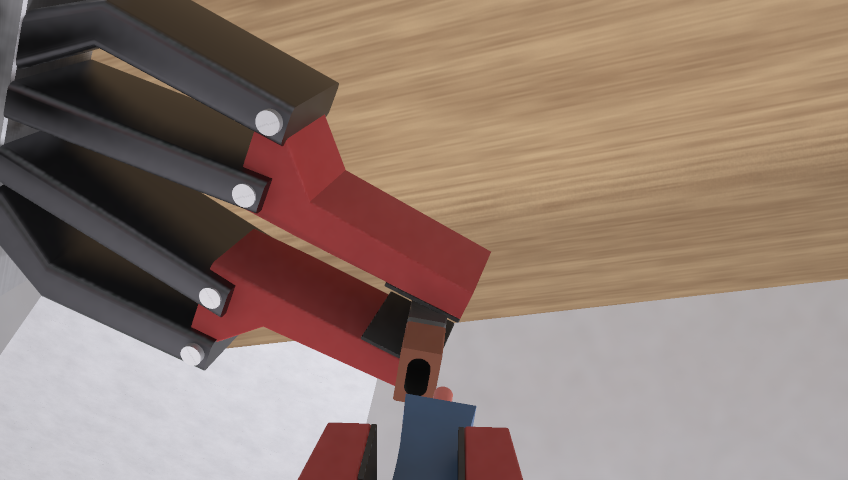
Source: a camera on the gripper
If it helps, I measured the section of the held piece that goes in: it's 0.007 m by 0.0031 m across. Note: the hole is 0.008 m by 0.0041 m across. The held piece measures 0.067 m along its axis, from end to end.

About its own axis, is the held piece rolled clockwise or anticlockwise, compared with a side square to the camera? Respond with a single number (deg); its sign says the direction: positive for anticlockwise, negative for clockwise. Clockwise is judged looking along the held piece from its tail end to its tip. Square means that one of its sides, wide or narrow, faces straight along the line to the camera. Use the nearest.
2
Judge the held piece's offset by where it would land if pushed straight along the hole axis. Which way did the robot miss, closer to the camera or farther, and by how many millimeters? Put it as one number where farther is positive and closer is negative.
-2.1 mm
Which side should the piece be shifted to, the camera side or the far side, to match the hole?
The far side, 2.1 mm.
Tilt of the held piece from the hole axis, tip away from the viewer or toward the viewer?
Toward
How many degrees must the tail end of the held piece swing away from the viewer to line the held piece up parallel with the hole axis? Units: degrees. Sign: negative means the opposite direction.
-5
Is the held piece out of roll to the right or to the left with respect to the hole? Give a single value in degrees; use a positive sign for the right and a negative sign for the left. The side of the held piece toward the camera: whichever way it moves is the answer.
-3
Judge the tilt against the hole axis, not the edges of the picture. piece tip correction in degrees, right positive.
-3
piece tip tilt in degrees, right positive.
3
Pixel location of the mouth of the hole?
x=417, y=377
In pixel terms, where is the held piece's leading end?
x=442, y=402
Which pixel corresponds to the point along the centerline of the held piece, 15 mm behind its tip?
x=429, y=470
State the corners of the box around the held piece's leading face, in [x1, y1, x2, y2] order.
[431, 385, 453, 419]
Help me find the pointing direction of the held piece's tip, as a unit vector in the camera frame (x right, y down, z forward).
[0.14, -0.47, 0.87]
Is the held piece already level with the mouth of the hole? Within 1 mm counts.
No
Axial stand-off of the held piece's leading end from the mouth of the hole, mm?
8.8 mm
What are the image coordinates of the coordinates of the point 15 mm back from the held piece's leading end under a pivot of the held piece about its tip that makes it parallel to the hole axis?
x=435, y=464
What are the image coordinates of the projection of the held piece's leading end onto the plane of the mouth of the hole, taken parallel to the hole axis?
x=445, y=371
